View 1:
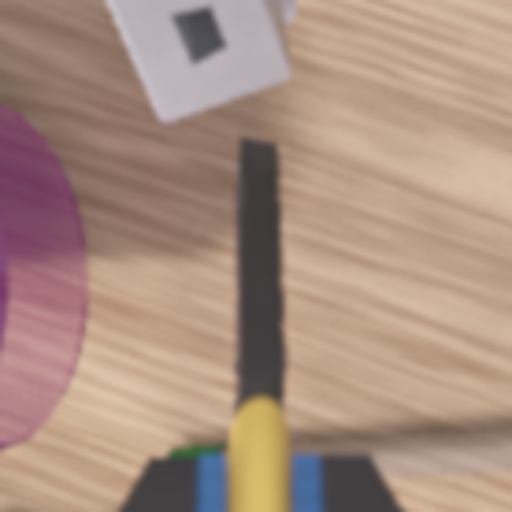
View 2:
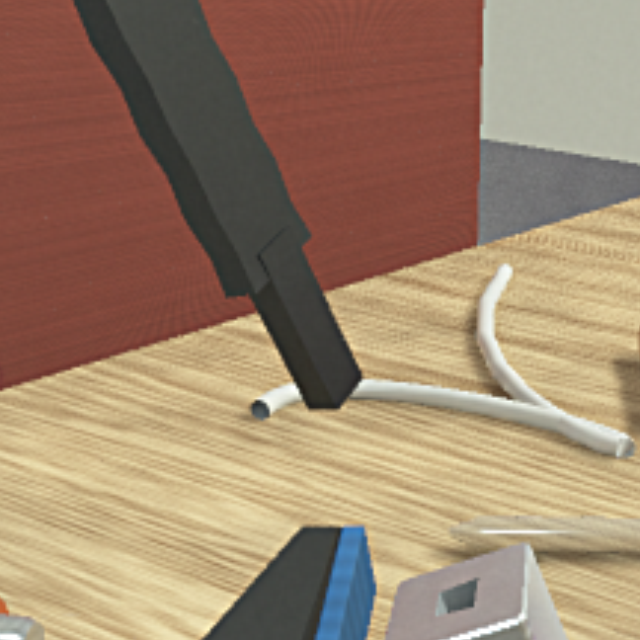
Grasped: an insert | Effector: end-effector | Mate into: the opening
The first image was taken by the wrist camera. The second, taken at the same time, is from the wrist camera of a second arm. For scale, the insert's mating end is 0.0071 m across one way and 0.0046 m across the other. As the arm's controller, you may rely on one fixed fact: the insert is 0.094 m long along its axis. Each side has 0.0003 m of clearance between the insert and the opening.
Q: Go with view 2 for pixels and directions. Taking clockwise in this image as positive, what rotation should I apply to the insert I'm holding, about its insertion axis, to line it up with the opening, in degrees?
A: -23°
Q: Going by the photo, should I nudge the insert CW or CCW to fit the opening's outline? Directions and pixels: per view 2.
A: Nudge it 23° CCW.
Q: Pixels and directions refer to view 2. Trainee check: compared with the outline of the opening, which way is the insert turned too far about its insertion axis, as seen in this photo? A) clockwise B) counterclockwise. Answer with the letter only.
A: A
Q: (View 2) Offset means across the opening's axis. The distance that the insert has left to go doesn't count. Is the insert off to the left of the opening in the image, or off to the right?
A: It's off to the left.
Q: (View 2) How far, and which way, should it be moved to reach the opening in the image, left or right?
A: 3 mm right
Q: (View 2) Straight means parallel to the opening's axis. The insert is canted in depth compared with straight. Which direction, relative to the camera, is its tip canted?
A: Away from the camera
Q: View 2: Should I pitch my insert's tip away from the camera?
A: No.
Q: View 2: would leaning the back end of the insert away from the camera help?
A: yes
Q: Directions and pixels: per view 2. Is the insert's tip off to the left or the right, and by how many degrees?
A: The right, 2°
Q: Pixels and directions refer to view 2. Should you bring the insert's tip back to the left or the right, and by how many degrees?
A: The left, 2°
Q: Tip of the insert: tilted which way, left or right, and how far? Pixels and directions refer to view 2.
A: 2° to the right
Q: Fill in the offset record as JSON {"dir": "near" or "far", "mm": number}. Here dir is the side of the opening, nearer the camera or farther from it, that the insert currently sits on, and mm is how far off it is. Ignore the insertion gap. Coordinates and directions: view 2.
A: {"dir": "far", "mm": 5}
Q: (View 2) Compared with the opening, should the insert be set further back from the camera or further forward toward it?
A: Further forward
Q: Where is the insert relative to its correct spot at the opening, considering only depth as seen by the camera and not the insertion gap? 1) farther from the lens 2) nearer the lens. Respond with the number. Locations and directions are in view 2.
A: 1
